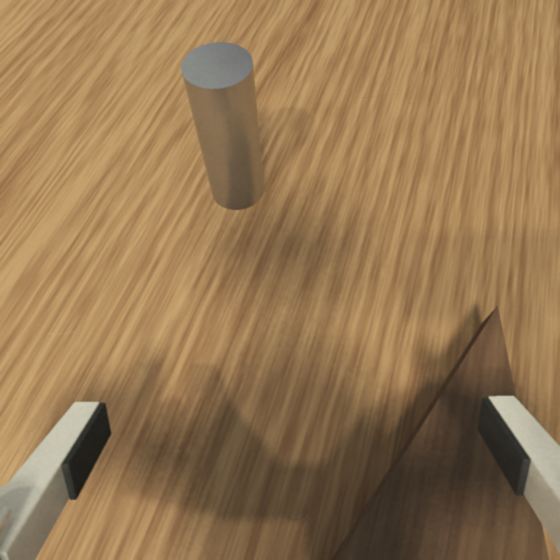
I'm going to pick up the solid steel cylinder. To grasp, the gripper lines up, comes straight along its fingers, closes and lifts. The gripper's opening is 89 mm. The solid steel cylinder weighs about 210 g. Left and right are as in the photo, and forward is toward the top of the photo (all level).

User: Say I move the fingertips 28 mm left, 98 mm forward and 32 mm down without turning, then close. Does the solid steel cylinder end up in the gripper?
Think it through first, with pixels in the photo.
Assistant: Open fingertips: (112, 191) and (329, 186)
Their height above the table: 13 mm
Way in: clear.
The fingers overlap it by 5 mm from their tips.
They meet a corner or a slope.
That's too steep for friction to hold.
Answer: No
